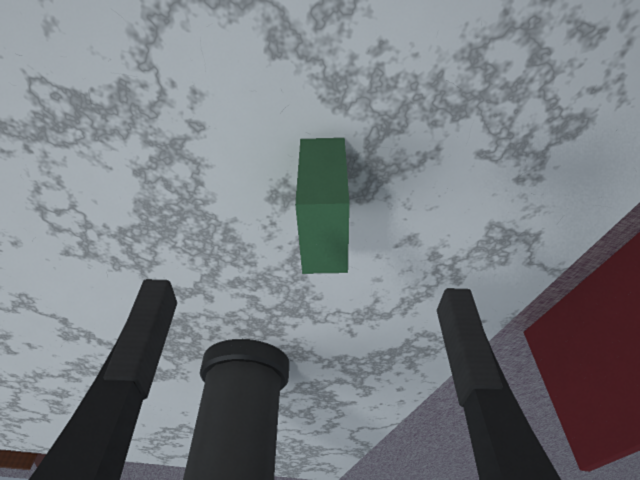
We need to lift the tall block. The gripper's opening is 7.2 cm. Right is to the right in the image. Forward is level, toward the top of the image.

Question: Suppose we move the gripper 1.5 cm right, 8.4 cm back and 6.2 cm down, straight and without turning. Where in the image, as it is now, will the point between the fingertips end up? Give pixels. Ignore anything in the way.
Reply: (342, 301)

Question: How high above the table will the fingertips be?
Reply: 8.6 cm

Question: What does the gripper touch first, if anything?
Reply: Nothing

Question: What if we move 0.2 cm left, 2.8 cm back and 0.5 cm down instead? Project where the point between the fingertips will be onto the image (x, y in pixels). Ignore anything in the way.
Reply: (305, 336)

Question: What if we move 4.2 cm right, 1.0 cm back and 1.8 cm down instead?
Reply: (441, 270)

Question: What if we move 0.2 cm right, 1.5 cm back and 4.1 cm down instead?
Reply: (316, 232)

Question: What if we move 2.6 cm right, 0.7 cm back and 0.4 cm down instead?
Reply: (397, 298)
